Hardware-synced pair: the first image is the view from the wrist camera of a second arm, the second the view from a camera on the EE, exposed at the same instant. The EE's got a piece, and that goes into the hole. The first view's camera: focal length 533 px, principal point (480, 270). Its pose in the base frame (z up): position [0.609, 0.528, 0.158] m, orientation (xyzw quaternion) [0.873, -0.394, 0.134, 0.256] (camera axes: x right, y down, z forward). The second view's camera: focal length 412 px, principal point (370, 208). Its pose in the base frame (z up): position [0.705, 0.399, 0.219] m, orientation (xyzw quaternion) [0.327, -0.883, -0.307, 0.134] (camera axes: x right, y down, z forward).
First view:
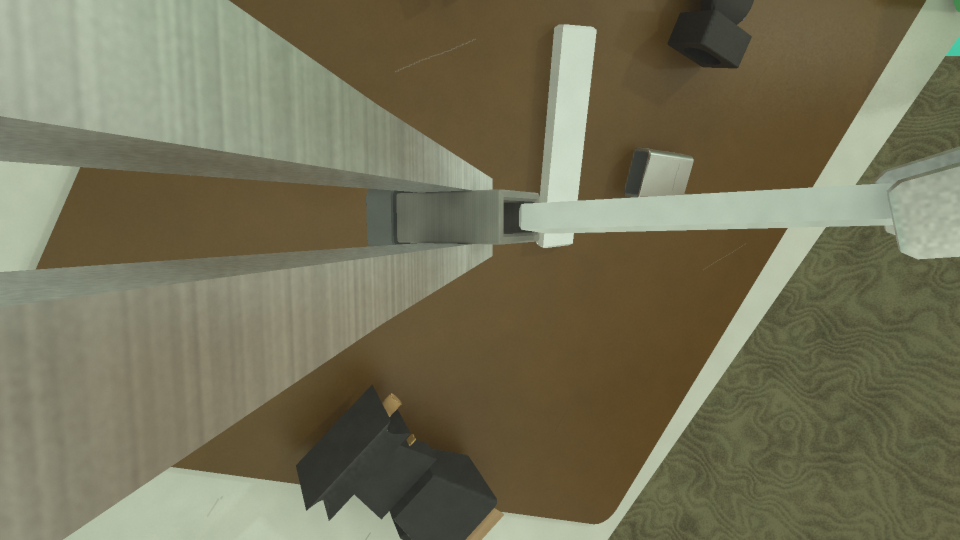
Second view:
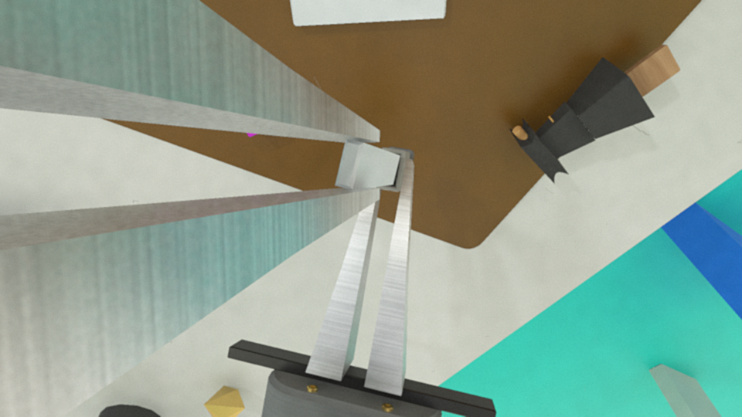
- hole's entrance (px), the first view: (521, 217)
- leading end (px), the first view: (530, 219)
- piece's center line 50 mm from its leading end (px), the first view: (815, 208)
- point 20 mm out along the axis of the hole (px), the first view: (616, 216)
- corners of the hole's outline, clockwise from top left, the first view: (505, 199), (536, 201), (536, 232), (505, 234)
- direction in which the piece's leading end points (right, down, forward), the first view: [-0.86, -0.01, 0.50]
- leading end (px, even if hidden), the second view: (391, 168)
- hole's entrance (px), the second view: (390, 169)
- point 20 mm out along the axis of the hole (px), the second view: (384, 169)
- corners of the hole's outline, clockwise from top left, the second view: (385, 152), (400, 154), (395, 187), (380, 184)
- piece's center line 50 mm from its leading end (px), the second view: (367, 166)
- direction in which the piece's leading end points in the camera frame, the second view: [0.20, -0.08, 0.98]
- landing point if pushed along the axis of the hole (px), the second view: (391, 168)
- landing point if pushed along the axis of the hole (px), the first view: (522, 219)
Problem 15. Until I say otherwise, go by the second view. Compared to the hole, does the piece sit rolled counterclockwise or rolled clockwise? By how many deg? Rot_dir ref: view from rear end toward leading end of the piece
clockwise, 5°
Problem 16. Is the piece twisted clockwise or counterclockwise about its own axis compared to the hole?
clockwise
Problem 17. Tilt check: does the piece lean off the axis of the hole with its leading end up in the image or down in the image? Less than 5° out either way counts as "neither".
neither
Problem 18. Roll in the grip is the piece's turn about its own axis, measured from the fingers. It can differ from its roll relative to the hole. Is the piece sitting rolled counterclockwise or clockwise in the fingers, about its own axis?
clockwise
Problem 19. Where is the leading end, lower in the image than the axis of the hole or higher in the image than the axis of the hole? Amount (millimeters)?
0 mm
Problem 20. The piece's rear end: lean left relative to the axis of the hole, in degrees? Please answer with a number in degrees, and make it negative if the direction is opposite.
2
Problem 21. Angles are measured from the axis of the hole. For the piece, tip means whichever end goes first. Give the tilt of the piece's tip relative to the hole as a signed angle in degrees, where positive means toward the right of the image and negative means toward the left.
+2°
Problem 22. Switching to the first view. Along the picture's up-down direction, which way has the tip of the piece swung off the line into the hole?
Downward
